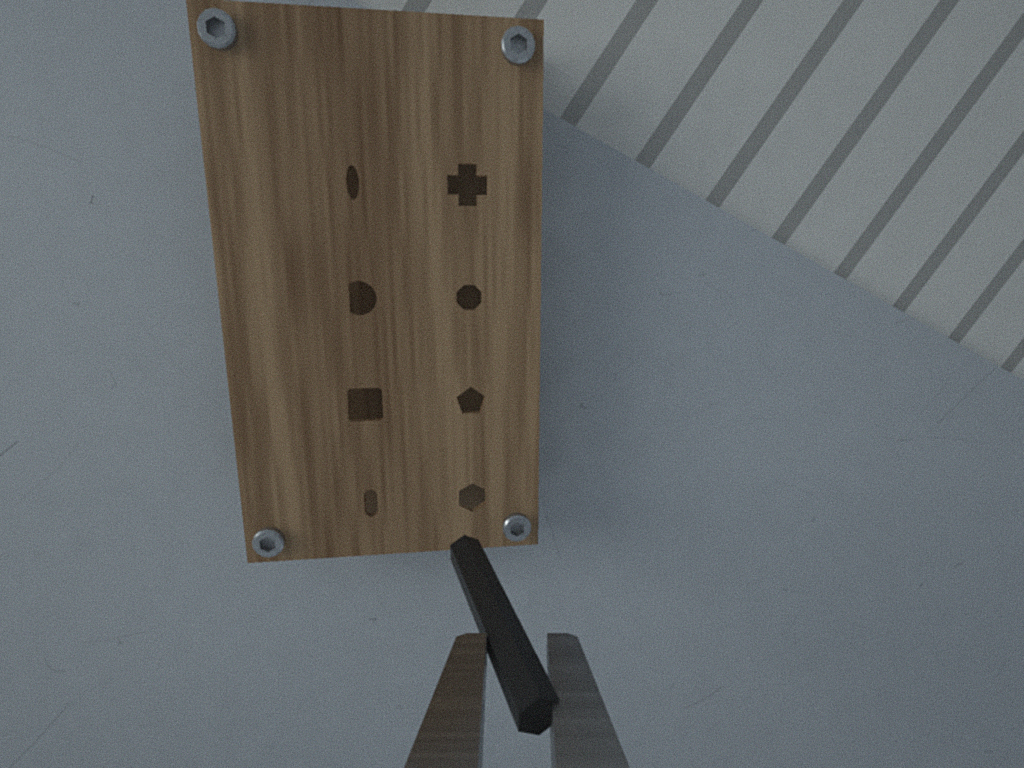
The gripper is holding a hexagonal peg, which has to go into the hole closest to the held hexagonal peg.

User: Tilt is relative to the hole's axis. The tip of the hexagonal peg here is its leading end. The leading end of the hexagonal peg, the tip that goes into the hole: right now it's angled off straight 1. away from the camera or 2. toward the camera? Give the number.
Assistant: 2
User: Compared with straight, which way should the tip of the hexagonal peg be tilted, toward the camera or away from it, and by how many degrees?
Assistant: Away from the camera, 5°
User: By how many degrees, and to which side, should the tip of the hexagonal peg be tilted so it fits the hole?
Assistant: 11° to the right
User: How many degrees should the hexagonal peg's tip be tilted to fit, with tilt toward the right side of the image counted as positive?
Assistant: 11°
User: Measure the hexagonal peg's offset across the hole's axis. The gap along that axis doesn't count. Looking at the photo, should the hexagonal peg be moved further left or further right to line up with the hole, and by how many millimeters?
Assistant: Further right, 3.0 mm
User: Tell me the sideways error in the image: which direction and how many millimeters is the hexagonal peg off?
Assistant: Left, 3.0 mm
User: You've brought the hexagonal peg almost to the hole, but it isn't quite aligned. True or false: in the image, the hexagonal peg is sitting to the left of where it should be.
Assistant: True
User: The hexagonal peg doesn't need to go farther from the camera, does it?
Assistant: No, it doesn't.
